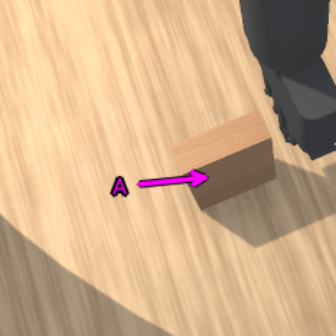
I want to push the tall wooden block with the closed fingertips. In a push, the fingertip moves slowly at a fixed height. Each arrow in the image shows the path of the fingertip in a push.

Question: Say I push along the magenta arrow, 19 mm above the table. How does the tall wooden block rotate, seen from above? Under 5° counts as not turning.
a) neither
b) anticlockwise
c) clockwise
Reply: a
